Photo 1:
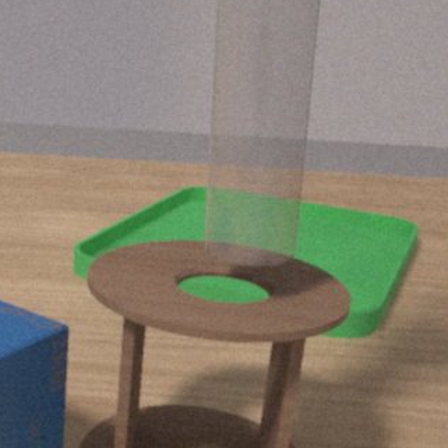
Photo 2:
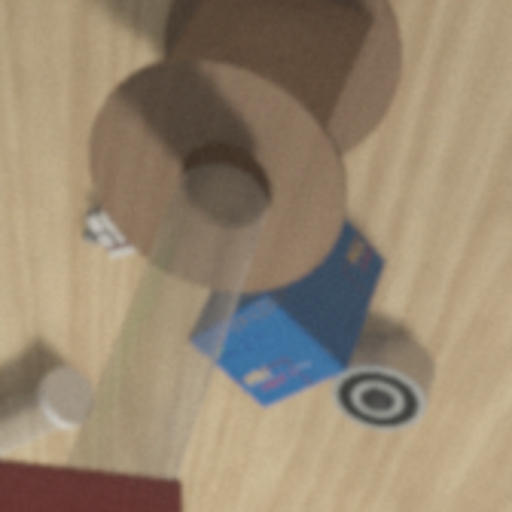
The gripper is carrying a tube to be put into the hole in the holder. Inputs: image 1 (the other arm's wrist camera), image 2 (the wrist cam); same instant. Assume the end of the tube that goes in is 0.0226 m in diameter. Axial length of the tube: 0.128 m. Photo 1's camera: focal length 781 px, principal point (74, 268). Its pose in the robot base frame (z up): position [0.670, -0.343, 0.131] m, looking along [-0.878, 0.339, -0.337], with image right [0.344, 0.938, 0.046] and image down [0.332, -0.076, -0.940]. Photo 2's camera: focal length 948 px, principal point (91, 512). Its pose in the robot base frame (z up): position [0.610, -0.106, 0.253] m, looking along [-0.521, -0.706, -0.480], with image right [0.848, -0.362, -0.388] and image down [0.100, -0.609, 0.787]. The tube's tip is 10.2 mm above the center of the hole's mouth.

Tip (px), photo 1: (249, 251)
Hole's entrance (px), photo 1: (223, 284)
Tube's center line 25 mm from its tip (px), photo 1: (256, 155)
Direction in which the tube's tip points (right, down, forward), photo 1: [0.02, 0.91, 0.40]
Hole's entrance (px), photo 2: (223, 186)
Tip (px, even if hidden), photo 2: (222, 198)
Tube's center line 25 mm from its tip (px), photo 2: (194, 273)
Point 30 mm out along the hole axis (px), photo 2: (182, 265)
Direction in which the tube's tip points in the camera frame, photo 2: [0.32, -0.84, 0.44]
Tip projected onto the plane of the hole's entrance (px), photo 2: (235, 172)
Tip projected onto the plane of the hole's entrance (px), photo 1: (244, 288)
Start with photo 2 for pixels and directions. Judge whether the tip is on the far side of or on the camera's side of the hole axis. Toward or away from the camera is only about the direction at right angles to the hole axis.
Camera's side
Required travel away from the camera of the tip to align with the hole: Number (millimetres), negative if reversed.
5.6
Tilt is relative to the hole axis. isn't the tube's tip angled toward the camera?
yes
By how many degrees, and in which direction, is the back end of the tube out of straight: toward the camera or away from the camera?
3°, away from the camera
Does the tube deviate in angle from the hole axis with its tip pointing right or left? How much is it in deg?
5° left
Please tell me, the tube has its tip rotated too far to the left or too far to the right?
Too far to the left.
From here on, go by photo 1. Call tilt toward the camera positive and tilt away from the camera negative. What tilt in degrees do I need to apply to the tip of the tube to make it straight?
+5°
